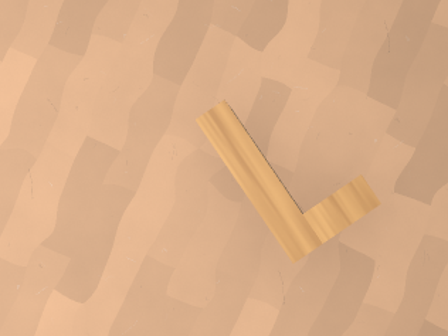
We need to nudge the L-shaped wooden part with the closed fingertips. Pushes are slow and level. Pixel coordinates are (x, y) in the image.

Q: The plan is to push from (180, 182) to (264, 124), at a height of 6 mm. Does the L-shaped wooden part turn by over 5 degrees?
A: Yes
